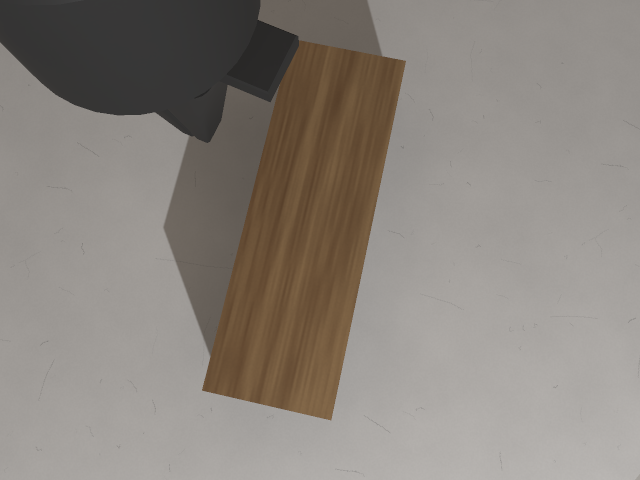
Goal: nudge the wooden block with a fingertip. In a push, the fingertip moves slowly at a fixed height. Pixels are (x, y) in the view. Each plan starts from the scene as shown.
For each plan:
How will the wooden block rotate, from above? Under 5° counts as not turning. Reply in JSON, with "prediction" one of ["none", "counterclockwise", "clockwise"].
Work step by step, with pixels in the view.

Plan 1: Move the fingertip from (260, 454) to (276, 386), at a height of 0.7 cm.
Center of mass: (311, 228)
Looking along the push, its line passes 0.1 cm left of the center of mass.
That leaves almost no lever to turn it.
Answer: {"prediction": "none"}

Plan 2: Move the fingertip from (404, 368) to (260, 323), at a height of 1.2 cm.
Center of mass: (311, 228)
Looking along the push, its line passes 4.2 cm left of the center of mass.
Pushing on the left turns it clockwise.
Answer: {"prediction": "clockwise"}

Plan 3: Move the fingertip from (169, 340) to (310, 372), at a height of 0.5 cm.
Center of mass: (311, 228)
Looking along the push, its line passes 5.6 cm right of the center of mass.
Pushing on the right turns it counterclockwise.
Answer: {"prediction": "counterclockwise"}

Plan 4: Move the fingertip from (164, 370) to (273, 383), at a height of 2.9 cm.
Center of mass: (311, 228)
Looking along the push, its line passes 6.2 cm right of the center of mass.
Pushing on the right turns it counterclockwise.
Answer: {"prediction": "counterclockwise"}

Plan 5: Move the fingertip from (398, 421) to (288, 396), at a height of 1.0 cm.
Center of mass: (311, 228)
Looking along the push, its line passes 6.7 cm left of the center of mass.
Pushing on the left turns it clockwise.
Answer: {"prediction": "clockwise"}

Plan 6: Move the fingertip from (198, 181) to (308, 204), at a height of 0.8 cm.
Center of mass: (311, 228)
Looking along the push, its line passes 1.2 cm left of the center of mass.
Pushing on the left turns it clockwise.
Answer: {"prediction": "clockwise"}
